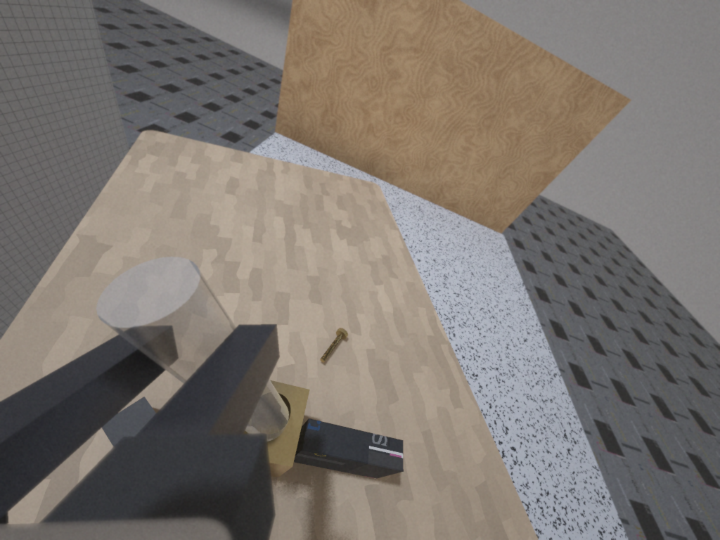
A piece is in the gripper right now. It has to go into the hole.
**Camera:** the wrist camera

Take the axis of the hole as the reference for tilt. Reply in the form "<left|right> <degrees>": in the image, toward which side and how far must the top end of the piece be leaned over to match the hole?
right 20
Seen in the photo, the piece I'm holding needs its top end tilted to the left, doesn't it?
No
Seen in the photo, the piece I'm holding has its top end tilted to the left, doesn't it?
Yes
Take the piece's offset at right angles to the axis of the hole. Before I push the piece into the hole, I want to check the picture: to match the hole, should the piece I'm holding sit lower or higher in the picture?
higher
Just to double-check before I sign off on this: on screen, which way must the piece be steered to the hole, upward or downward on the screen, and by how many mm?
Upward, 5.4 mm
